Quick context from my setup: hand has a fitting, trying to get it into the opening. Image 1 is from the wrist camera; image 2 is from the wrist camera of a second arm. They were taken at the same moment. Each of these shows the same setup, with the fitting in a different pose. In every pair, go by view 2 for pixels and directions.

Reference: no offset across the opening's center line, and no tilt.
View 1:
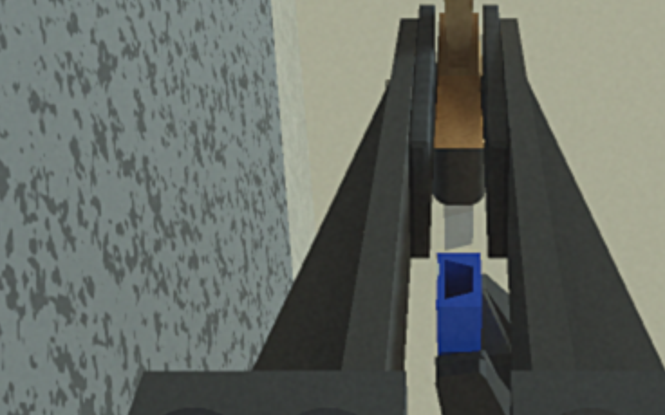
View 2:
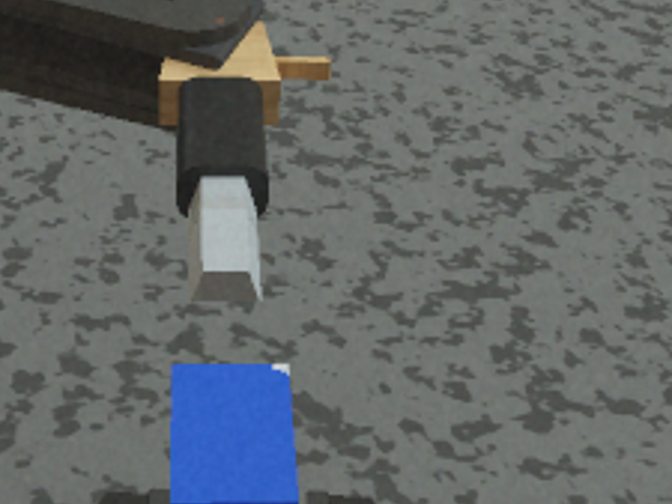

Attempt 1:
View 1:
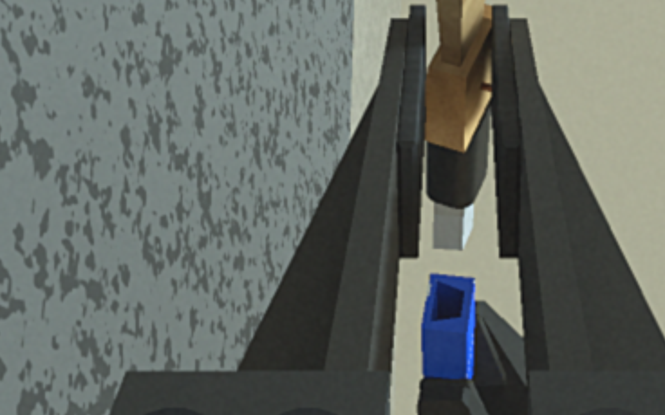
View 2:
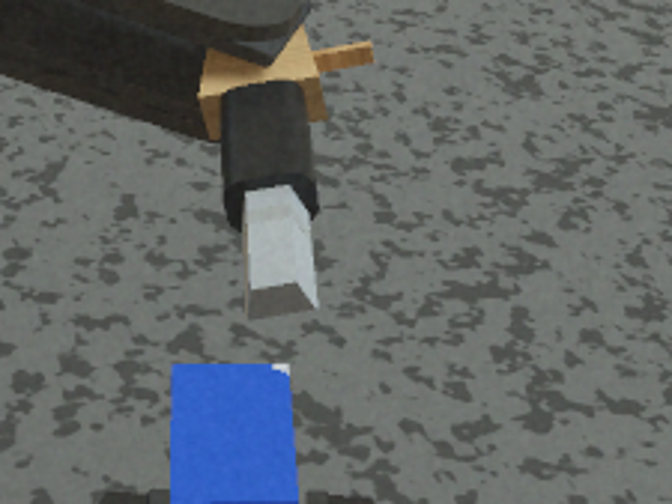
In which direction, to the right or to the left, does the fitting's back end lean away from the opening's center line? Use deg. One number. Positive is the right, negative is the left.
0
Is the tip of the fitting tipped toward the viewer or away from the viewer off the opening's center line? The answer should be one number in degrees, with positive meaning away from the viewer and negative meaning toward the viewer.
1
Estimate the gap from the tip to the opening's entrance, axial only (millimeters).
11

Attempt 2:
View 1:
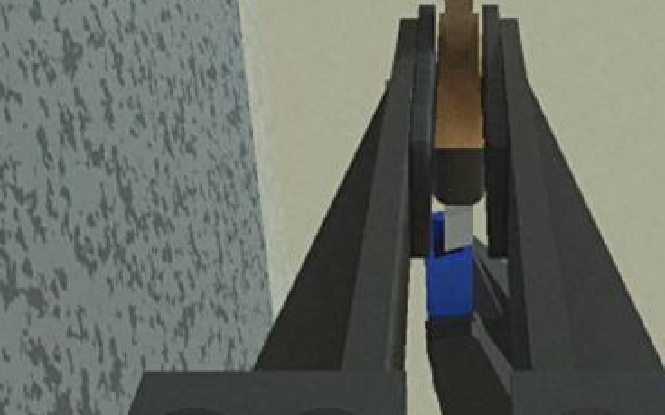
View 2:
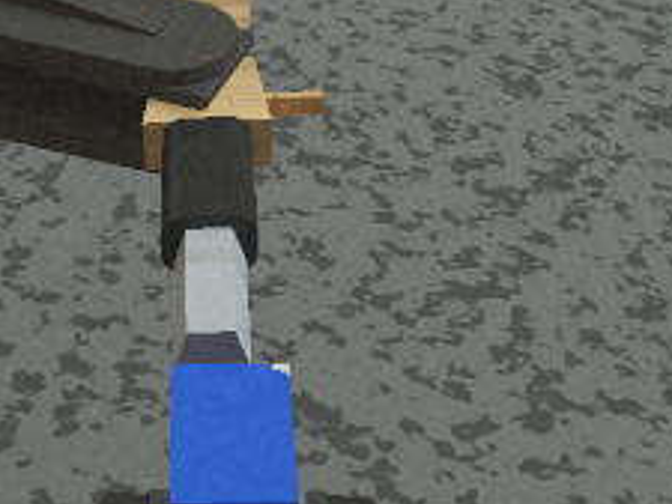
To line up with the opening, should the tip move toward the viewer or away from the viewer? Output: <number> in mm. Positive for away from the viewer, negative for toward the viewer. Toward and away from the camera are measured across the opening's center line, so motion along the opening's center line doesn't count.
2
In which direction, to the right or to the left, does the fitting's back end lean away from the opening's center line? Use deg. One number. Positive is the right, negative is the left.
0
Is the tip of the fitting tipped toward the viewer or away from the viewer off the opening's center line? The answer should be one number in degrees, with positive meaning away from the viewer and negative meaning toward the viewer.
0
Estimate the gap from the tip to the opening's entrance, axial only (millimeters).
4

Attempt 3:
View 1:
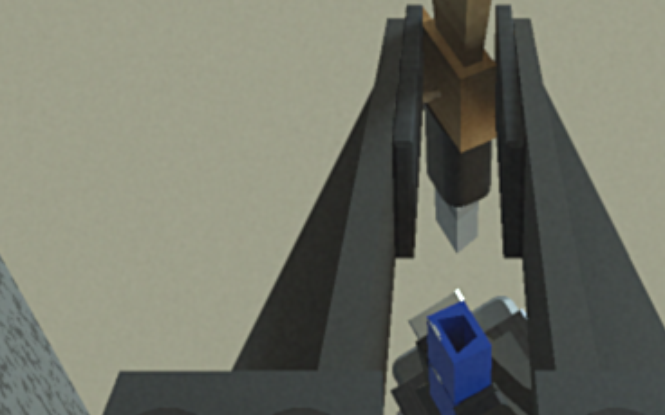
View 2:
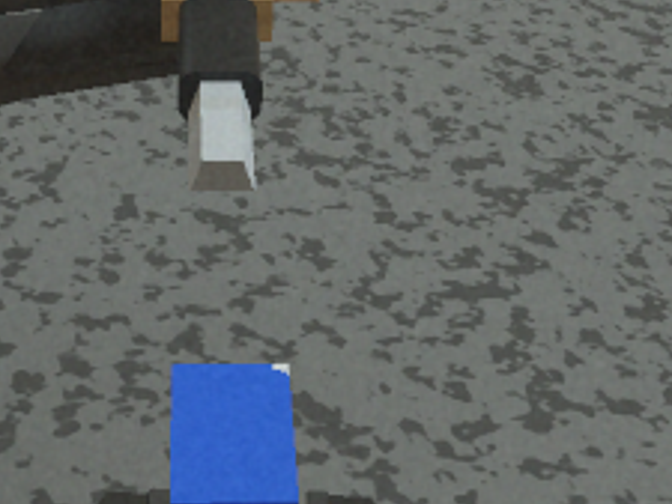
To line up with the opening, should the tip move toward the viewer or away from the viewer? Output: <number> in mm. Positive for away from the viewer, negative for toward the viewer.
0
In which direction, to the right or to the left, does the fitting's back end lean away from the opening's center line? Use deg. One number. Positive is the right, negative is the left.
0
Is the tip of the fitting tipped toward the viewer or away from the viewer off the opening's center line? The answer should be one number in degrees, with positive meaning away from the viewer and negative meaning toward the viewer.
0
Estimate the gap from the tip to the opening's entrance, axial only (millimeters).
29

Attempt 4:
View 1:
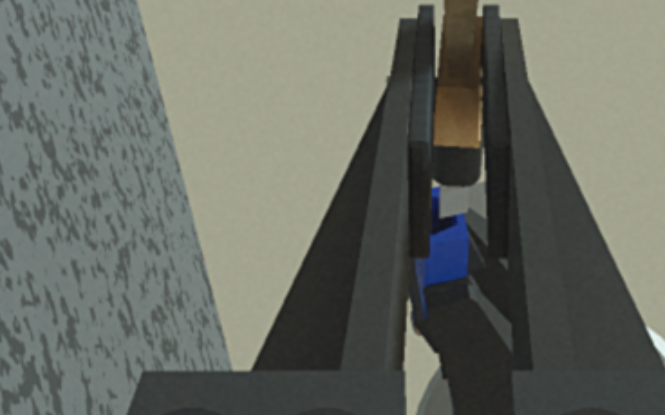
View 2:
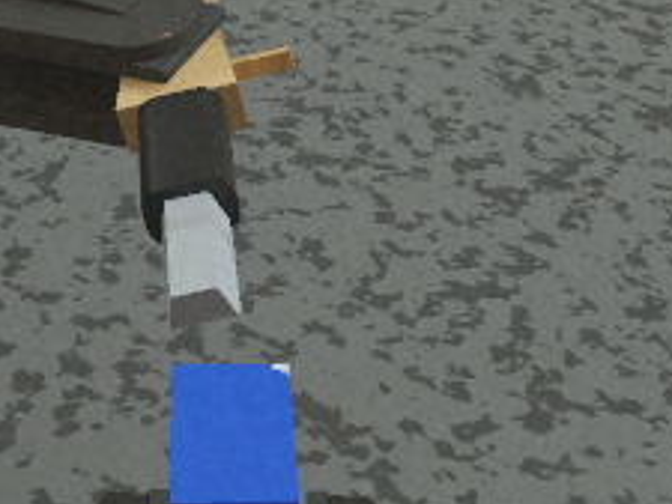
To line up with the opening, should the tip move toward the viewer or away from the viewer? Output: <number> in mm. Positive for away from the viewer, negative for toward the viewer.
2
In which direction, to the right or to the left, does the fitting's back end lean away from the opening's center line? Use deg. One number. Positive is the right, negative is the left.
-3
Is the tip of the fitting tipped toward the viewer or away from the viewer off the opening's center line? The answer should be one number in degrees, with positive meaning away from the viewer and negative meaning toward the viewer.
-1
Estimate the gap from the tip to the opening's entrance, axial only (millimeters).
9
